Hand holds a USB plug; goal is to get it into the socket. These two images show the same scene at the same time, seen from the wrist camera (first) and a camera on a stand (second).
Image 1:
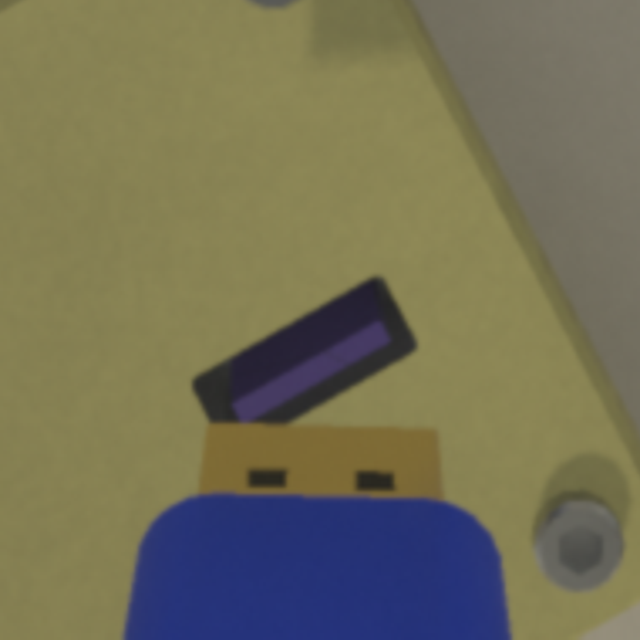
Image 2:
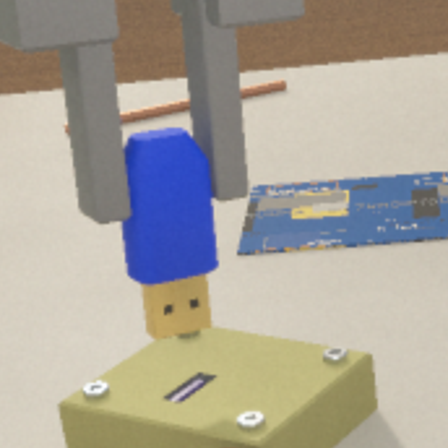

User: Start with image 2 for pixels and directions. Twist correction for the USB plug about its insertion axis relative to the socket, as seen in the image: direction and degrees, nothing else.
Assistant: counterclockwise 29°

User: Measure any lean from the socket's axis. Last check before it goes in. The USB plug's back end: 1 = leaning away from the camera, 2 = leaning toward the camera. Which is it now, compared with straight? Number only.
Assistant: 1

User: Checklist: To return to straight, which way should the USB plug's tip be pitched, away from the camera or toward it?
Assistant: The tip should be pitched 3° away from the camera.

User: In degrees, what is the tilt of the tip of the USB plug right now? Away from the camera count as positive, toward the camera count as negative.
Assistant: -3°

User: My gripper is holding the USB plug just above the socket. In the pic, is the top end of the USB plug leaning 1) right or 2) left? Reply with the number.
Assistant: 1

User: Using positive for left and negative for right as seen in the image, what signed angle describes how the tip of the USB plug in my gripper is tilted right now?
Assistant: 3°

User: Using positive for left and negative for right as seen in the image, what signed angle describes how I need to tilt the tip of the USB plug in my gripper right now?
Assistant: -3°
